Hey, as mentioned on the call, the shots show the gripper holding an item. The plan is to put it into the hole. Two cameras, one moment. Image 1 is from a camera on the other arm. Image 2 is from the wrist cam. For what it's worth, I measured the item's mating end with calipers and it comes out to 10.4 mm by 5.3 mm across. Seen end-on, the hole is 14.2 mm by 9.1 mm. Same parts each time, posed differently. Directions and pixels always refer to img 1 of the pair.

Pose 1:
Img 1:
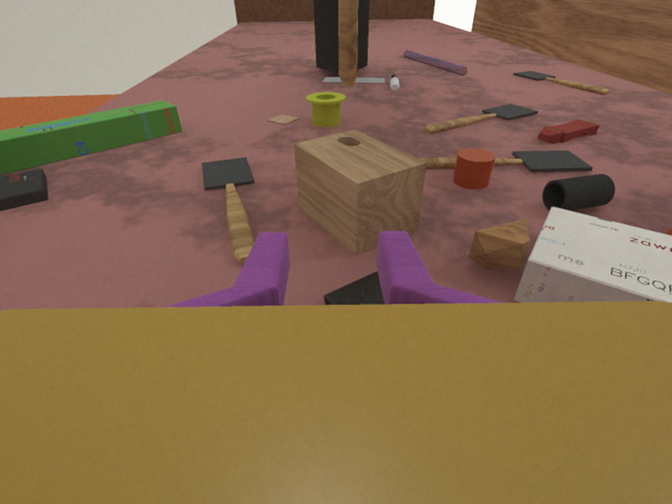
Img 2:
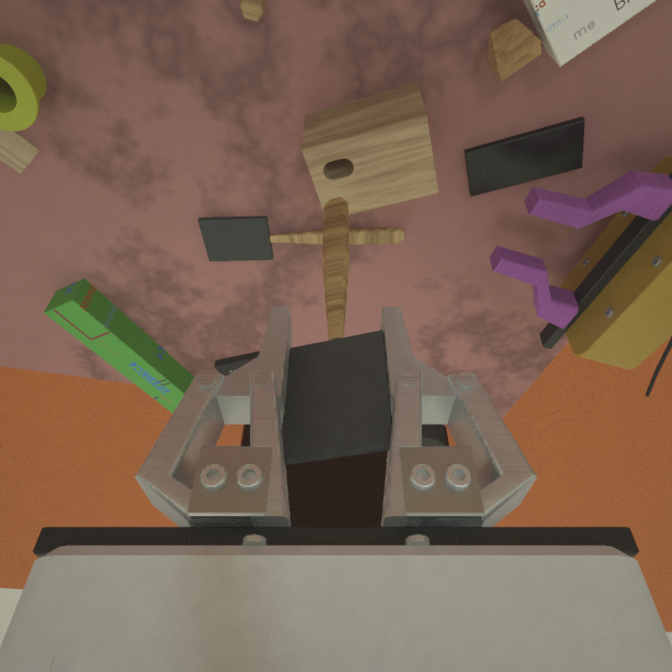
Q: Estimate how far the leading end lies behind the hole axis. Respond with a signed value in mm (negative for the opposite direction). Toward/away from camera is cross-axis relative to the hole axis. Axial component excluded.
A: 0.9
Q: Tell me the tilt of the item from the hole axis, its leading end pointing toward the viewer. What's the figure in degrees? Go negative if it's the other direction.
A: 0
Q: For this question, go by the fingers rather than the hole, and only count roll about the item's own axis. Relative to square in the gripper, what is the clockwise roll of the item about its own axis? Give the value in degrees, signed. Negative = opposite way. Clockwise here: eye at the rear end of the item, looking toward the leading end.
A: -16
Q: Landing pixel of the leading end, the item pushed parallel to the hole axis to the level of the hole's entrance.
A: x=347, y=140

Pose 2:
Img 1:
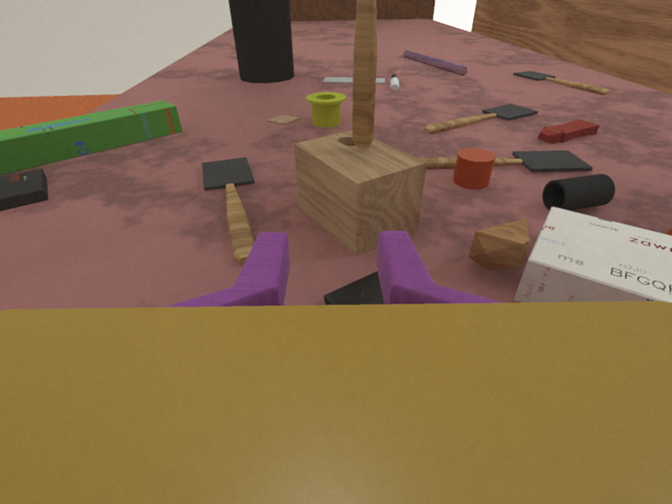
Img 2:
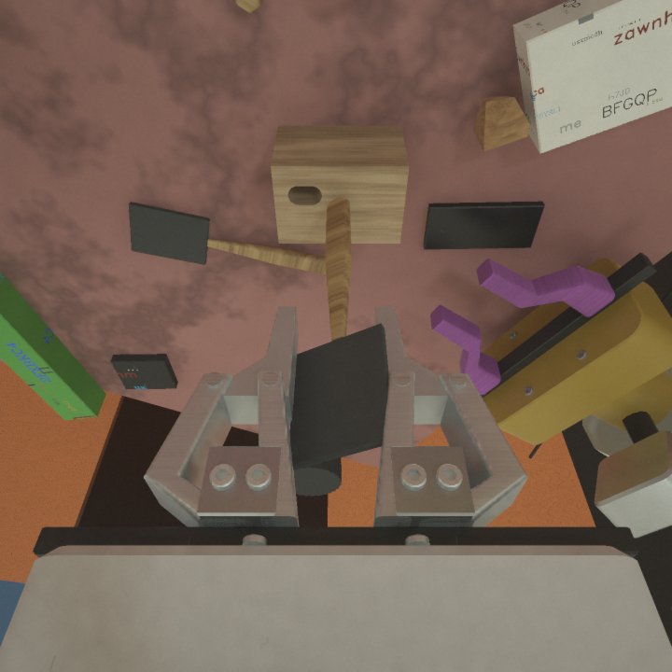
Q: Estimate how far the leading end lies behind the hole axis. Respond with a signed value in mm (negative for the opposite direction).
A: -12.2
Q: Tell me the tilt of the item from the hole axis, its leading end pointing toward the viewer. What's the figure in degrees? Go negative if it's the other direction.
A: 0
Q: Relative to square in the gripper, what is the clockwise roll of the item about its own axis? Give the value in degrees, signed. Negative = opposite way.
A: -29
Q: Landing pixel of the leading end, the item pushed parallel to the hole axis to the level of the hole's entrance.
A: x=362, y=150

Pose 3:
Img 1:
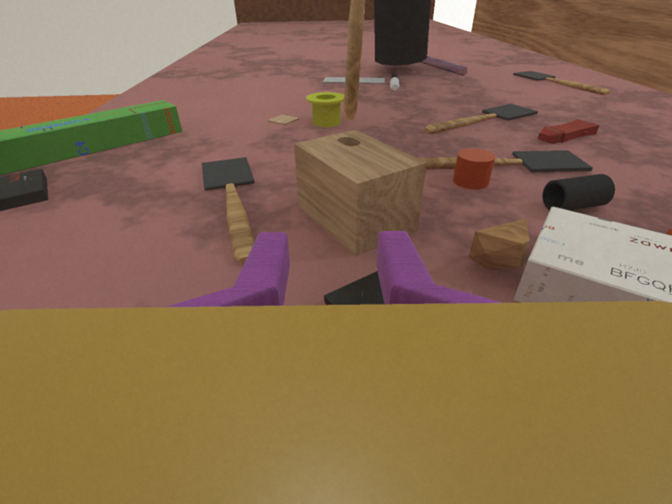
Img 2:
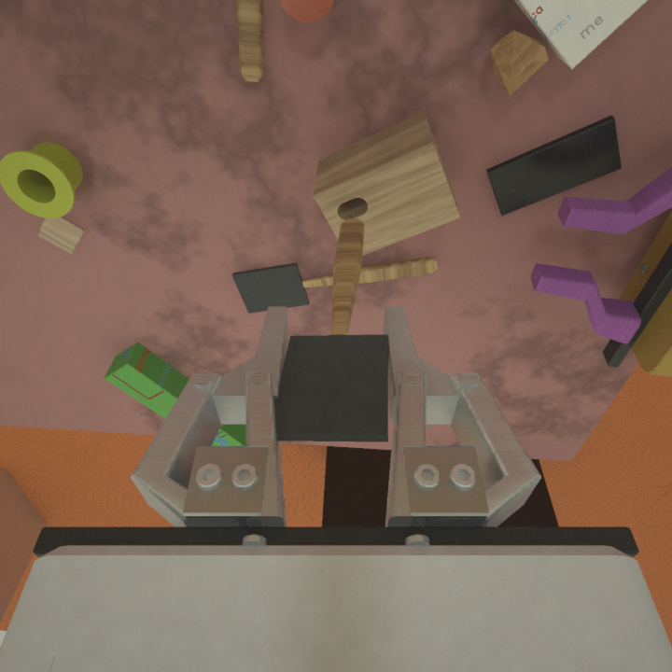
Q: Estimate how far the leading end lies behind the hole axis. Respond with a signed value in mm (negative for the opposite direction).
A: -0.3
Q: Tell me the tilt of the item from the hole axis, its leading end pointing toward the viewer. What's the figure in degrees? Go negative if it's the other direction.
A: 3
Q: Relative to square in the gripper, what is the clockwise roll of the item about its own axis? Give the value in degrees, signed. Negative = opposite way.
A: -5
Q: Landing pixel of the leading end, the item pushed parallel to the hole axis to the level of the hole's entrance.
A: x=349, y=141
